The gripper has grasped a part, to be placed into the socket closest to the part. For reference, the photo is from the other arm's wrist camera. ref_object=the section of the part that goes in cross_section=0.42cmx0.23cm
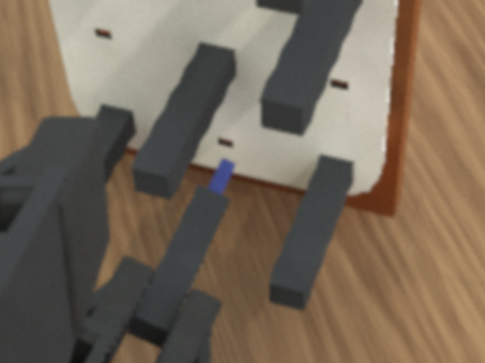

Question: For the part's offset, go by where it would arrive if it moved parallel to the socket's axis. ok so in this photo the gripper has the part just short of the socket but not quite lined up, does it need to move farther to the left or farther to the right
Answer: farther to the left
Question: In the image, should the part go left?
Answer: Yes
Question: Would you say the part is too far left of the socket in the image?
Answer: No
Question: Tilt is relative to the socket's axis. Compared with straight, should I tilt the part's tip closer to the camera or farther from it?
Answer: Closer to the camera.
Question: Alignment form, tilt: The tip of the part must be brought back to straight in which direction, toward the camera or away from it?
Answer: The tip must be brought back 4° toward the camera.
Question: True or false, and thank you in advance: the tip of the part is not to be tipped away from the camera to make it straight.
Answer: True
